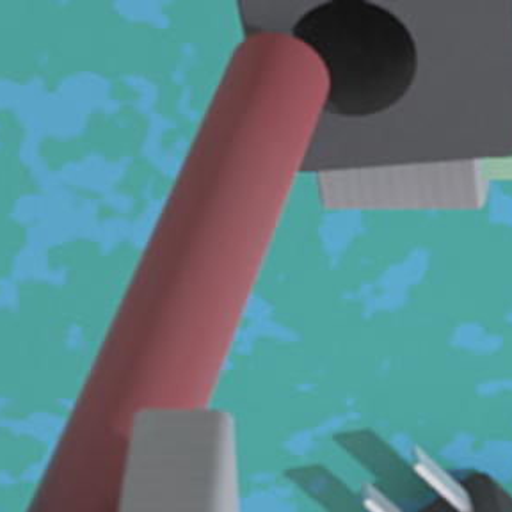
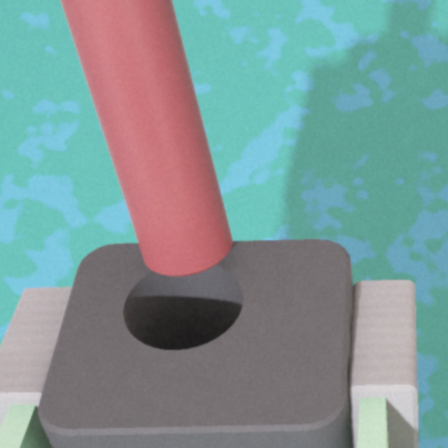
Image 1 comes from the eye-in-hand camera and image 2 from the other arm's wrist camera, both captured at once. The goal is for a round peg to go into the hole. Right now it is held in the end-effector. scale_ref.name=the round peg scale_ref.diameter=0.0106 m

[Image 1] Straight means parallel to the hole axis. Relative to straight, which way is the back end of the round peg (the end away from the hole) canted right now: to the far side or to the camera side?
Far side

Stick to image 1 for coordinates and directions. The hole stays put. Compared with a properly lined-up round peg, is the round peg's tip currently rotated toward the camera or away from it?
The tip is rotated 8° toward the camera.

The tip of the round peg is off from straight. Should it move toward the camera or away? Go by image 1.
away

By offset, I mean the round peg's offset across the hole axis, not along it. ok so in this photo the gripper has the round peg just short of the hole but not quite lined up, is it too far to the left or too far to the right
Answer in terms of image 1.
too far to the left

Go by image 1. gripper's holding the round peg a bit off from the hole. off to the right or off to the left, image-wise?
to the left

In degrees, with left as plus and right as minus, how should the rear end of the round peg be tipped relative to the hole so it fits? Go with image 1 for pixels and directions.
-8°

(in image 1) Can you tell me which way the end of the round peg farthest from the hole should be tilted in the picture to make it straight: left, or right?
Right

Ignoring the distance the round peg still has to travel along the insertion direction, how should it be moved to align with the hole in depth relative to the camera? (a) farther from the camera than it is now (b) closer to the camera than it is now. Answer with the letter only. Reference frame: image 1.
b

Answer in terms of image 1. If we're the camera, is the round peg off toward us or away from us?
away from us

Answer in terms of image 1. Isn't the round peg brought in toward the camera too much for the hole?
No
